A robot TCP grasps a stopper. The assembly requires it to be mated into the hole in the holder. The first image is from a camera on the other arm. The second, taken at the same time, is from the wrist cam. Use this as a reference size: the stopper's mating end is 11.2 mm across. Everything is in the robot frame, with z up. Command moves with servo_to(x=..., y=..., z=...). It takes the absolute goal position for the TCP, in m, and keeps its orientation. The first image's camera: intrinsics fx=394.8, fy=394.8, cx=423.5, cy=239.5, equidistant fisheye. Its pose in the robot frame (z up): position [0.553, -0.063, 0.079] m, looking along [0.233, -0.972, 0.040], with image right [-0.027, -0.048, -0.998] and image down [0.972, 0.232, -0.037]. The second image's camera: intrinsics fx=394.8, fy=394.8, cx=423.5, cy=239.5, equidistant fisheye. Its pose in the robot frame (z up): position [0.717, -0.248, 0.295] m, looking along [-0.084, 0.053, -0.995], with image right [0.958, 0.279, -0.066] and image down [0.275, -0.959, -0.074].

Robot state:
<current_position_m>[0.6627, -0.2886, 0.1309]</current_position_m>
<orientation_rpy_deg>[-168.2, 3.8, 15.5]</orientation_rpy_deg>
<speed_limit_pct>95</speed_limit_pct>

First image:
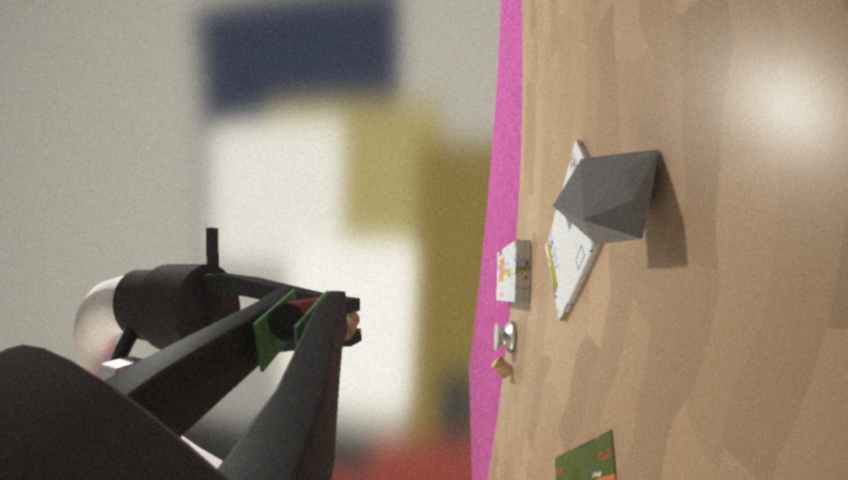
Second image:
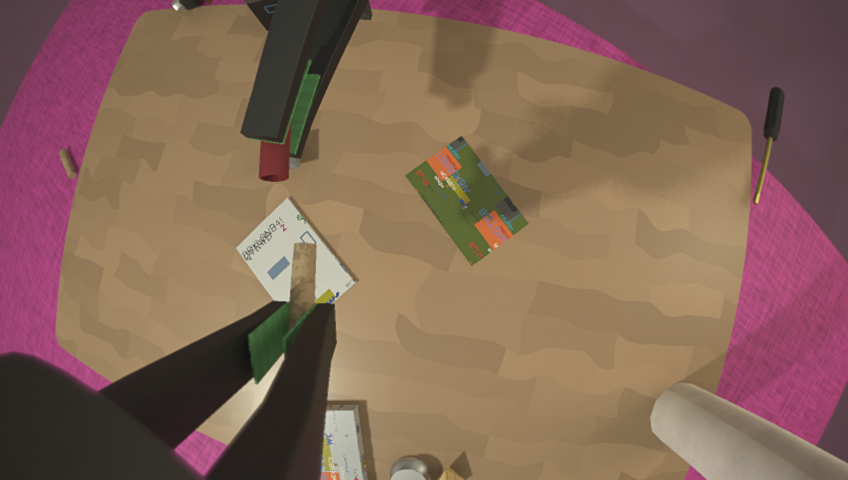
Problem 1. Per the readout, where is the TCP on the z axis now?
0.1309 m
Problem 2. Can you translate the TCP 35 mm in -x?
servo_to(x=0.6277, y=-0.2886, z=0.1309)
